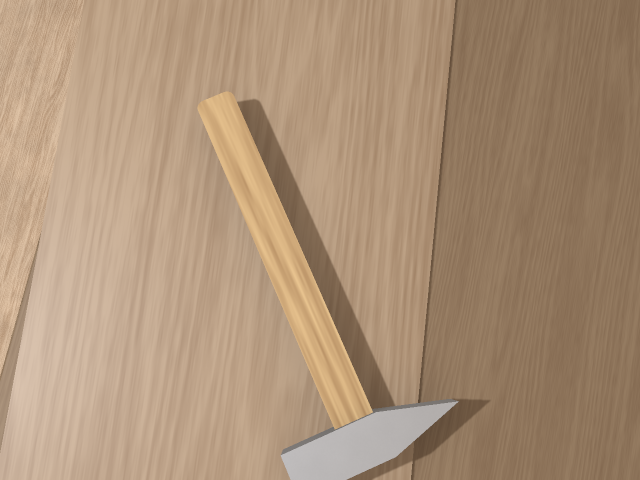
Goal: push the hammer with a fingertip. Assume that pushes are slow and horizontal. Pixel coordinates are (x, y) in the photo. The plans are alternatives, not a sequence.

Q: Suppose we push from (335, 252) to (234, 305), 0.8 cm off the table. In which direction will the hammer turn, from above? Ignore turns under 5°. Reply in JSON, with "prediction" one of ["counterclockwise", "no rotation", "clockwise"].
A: {"prediction": "counterclockwise"}

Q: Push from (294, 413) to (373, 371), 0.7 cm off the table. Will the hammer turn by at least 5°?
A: Yes.

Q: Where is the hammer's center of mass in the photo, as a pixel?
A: (347, 420)

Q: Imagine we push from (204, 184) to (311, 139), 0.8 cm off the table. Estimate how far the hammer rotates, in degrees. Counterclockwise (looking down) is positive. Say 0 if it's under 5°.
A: -21

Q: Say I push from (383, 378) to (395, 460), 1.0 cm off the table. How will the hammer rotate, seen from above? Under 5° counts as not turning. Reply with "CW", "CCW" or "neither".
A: CW

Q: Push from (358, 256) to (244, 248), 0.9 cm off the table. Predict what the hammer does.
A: It slides, and turns counterclockwise by about 15° (seen from above).

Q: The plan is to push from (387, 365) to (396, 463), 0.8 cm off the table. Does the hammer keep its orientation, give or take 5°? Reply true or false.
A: false

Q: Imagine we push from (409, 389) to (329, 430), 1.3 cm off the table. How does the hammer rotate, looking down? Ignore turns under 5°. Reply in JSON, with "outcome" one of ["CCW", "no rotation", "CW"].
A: {"outcome": "no rotation"}
